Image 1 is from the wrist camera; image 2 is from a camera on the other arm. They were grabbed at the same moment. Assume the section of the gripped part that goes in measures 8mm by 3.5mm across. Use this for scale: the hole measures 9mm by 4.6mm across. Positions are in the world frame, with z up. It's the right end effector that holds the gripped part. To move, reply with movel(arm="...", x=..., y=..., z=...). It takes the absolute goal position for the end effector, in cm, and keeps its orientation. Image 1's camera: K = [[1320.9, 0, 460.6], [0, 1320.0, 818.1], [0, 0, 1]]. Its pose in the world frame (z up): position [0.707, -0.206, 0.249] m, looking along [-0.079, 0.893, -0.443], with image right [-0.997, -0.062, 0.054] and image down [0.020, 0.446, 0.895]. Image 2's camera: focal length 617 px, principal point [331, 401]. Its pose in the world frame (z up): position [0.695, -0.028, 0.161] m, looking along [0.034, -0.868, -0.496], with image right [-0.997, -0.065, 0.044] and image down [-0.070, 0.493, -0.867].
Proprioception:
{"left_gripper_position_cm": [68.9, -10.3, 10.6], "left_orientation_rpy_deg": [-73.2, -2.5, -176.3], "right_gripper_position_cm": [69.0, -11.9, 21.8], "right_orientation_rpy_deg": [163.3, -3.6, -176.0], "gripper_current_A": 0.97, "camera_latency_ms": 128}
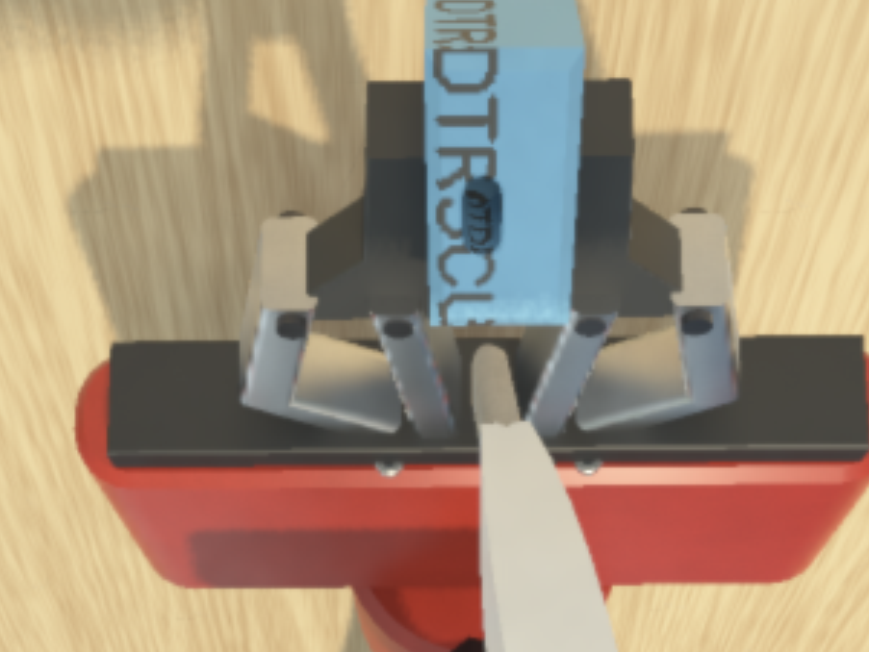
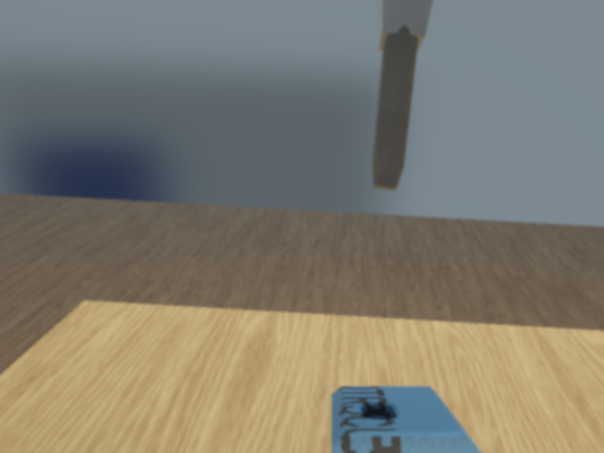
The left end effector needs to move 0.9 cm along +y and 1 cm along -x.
movel(arm="left", x=67.9, y=-9.4, z=10.6)
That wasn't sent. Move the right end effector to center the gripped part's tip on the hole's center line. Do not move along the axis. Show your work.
Now at [69.0, -11.9, 21.8]
Move by [0.0, -0.3, -0.1]
x: 69.0 + 0.0 = 69.0
y: -11.9 - 0.3 = -12.2
z: 21.8 - 0.1 = 21.7
Answer: movel(arm="right", x=69.0, y=-12.2, z=21.7)
